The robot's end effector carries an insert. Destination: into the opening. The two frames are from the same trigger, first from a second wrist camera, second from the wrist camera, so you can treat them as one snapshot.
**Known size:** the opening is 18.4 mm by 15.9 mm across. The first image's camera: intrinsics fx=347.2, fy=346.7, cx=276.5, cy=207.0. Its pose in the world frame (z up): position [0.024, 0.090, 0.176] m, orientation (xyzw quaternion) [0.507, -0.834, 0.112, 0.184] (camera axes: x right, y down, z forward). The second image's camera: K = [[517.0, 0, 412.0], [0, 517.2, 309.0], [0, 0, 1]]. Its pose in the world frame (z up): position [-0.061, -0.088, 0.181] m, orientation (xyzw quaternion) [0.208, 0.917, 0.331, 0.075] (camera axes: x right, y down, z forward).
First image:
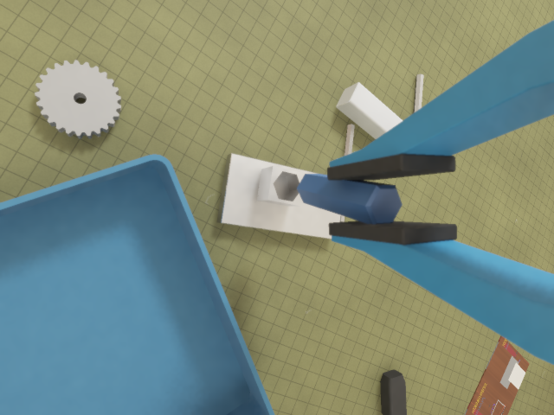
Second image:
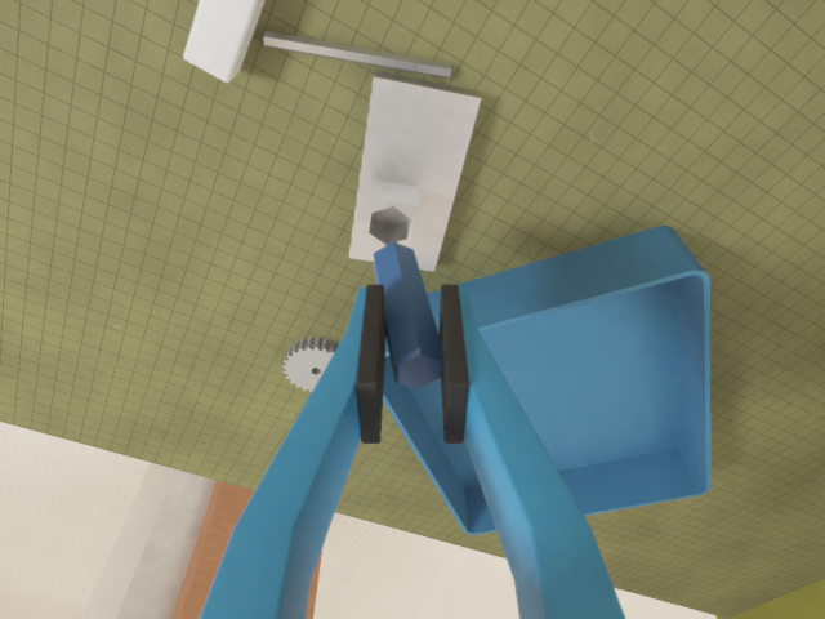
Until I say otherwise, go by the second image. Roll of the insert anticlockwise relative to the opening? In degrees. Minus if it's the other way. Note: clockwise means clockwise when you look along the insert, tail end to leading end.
11

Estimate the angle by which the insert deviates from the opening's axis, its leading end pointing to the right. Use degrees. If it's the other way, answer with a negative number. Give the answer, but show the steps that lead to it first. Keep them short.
Leading end at (393, 259)
50 mm back along its center line: (416, 356)
If it were straight, that would be at (388, 355)
The difference has a component of 28.0 px to the right
At about 3.4 px/mm, that's 28.0 / 3.4 = 8.2 mm
Its tail end leans asin(8.2 / 50) = 9° that way, so its leading end points to the left
Answer: -9

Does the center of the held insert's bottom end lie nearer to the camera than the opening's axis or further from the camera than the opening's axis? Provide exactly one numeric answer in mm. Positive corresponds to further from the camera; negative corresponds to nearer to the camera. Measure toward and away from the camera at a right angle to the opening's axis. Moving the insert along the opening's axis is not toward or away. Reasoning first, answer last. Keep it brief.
The second image: leading end at (393, 259), opening at (389, 226)
The first image: leading end at (310, 188), opening at (287, 186)
Let g be the gap along the axis, d the offset away from the second image's camera, and s the offset to the right in the second image
s ≈ 2.1 mm
In the second image it looks 11.8 mm out along the axis: 0.51 g + 0.86 d - 0.01 s = 11.8
In the first image it looks 11.4 mm out along the axis: 0.45 g - 0.88 d - 0.16 s = 11.4
Solving: g = 24.5 mm, d = -0.8 mm
Answer: -0.8
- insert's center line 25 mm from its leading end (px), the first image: (338, 194)
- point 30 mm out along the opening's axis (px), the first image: (315, 183)
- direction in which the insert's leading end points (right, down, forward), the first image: [-0.40, -0.16, 0.90]
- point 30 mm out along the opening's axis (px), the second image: (386, 269)
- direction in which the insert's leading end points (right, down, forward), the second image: [-0.16, -0.65, 0.74]
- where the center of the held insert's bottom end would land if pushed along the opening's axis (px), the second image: (395, 224)
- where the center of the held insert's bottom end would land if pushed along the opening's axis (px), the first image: (288, 190)

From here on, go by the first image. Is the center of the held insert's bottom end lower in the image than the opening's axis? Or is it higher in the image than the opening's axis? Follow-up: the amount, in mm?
2.2 mm lower

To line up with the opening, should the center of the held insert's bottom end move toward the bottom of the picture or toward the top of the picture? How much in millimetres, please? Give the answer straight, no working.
2.2 mm up
